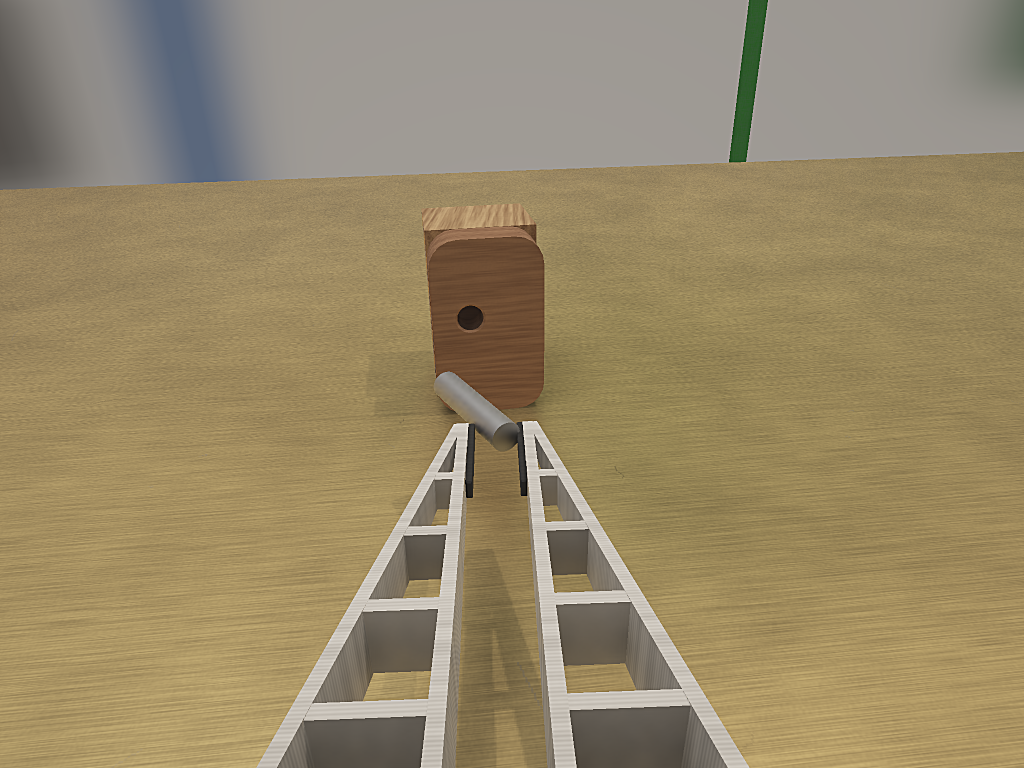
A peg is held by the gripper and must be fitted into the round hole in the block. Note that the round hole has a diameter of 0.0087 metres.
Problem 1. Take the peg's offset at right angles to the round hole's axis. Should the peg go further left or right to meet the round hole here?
right
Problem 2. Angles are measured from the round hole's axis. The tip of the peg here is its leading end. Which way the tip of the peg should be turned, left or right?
It should be turned to the right.
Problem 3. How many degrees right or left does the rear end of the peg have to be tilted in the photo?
21.6° left.
